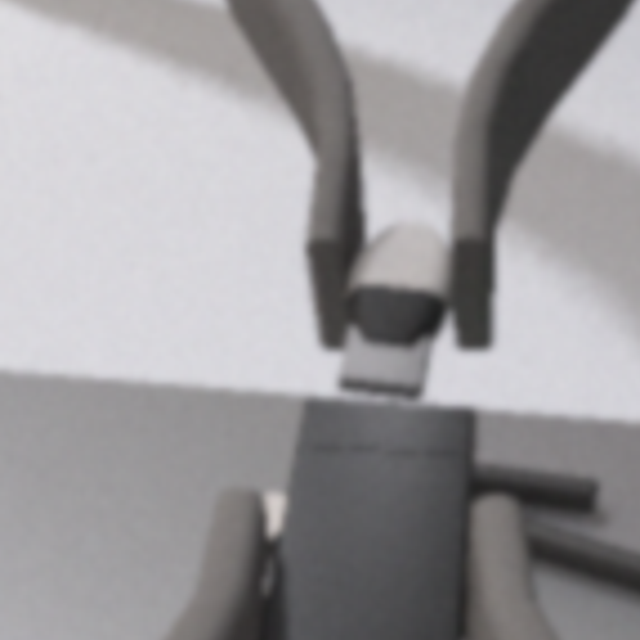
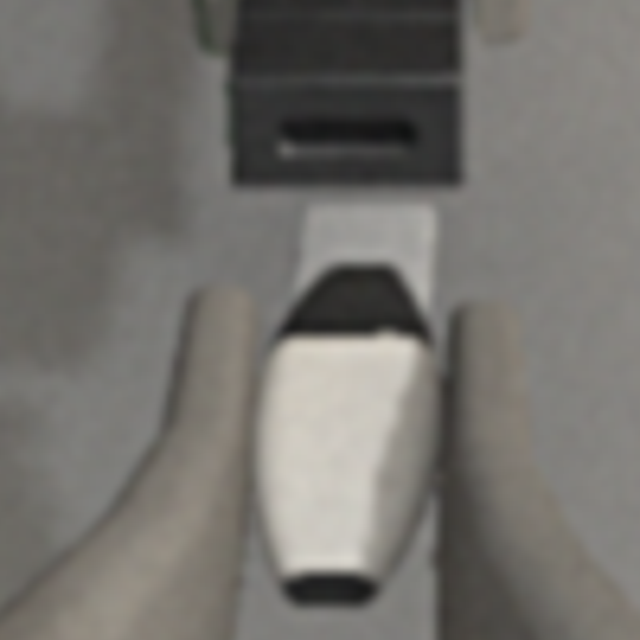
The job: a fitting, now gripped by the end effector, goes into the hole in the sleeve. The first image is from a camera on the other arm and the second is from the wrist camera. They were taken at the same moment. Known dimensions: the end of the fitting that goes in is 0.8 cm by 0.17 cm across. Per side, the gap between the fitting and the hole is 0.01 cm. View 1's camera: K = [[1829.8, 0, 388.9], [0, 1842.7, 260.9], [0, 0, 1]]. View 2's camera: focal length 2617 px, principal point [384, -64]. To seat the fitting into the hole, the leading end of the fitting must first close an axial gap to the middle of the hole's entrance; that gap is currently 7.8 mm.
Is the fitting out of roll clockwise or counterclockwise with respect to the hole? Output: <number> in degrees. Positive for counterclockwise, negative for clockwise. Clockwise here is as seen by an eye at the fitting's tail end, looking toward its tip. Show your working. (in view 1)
Across its tip, its midline runs from [338, 383] to [421, 394]
Matched to the hole, that would run from [338, 385] to [421, 392]
So it's rolled about 3° counterclockwise
Final answer: +3
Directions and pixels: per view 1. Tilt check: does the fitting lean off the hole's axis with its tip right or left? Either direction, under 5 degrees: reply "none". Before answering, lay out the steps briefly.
Tip at [379, 389]
20 mm back along its center line: [403, 280]
If it were straight, that would be at [396, 271]
The difference has a component of 8.3 px right
At about 9.98 px/mm, that's 8.3 / 9.98 = 0.8 mm
Its tail end leans asin(0.8 / 20) = 2° that way, so its tip points left
Final answer: none
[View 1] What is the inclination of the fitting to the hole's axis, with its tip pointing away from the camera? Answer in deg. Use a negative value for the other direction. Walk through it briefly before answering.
Tip at [379, 389]
20 mm back along its center line: [403, 280]
If it were straight, that would be at [396, 271]
The difference has a component of 8.2 px away from the camera
At about 8.46 px/mm, that's 8.2 / 8.46 = 1.0 mm
Its tail end leans asin(1.0 / 20) = 3° that way, so its tip points towards the camera
Final answer: -3
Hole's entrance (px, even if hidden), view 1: [390, 438]
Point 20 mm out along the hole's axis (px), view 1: [406, 311]
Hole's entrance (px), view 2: [346, 136]
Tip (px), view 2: [368, 215]
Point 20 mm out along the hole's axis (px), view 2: [333, 338]
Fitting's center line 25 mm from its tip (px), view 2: [337, 519]
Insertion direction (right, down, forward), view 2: [0.02, -0.50, 0.87]
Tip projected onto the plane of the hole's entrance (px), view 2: [371, 142]
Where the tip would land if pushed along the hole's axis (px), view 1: [372, 441]
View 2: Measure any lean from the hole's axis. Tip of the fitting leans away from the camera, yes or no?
No
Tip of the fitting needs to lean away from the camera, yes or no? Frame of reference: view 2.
Yes
